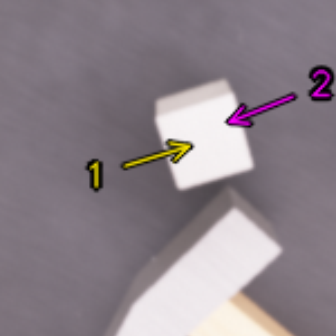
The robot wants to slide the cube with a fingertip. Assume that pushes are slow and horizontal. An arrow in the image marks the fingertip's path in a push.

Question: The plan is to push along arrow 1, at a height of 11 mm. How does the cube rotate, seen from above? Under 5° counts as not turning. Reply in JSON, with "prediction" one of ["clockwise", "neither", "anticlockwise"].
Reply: {"prediction": "anticlockwise"}
